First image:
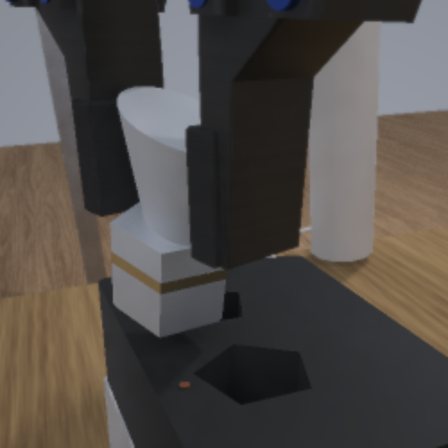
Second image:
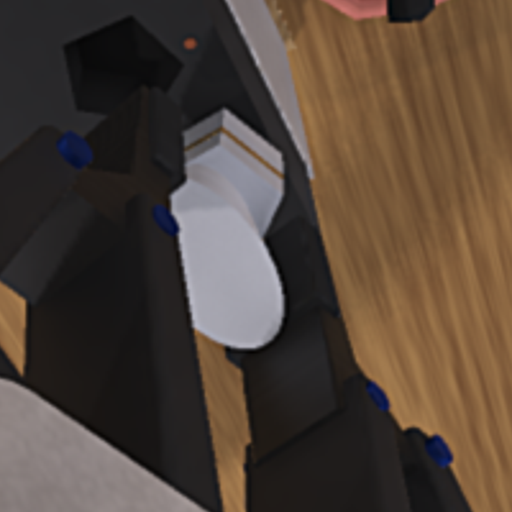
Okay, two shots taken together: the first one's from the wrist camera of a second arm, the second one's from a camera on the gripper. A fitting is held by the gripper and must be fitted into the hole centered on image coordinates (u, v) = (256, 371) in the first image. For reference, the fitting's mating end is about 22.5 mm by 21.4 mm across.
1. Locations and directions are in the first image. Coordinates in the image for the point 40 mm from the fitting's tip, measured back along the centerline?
(178, 121)
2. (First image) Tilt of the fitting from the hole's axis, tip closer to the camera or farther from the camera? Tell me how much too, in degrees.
Farther, 13°
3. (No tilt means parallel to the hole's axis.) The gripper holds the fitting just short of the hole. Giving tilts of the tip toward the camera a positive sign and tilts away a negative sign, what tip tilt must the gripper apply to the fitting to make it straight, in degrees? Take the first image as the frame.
+13°
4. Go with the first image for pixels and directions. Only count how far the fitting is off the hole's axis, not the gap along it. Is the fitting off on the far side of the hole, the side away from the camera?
Yes
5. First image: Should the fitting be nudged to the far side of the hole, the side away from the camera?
No
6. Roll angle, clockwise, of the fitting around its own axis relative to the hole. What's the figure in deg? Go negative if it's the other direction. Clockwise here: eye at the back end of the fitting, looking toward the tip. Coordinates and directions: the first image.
-9
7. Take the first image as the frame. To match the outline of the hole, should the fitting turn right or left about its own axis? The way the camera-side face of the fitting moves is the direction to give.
Left
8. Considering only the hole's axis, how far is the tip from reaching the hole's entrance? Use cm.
0.59 cm
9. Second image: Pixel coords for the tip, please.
(220, 165)
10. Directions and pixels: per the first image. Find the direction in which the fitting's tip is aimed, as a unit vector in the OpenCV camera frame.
[-0.16, 0.79, 0.59]
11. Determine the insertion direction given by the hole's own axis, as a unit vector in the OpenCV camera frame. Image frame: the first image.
[-0.05, 0.91, 0.41]
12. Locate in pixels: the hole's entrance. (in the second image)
(120, 72)
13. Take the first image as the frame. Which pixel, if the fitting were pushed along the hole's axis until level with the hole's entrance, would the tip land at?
(172, 329)
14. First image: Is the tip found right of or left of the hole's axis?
Left
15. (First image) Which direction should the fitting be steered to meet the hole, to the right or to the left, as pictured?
It should be steered to the right.
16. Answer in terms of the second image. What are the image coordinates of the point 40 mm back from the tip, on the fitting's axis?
(207, 262)
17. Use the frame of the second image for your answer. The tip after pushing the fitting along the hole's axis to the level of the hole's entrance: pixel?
(219, 148)
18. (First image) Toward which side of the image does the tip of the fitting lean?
Left
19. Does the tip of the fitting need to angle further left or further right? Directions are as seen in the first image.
Further right
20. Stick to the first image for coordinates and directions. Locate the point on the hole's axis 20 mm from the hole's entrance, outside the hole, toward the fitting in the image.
(258, 274)
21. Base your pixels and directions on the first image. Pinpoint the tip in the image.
(171, 304)
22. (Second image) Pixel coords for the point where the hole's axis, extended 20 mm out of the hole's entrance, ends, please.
(116, 129)
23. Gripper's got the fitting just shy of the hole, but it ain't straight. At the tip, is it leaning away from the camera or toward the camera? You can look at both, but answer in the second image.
Away
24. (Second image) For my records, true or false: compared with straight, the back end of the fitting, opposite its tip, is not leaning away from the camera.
True
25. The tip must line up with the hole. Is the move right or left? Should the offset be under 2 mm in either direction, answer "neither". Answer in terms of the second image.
Left
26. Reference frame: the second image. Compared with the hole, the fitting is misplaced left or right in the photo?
Right
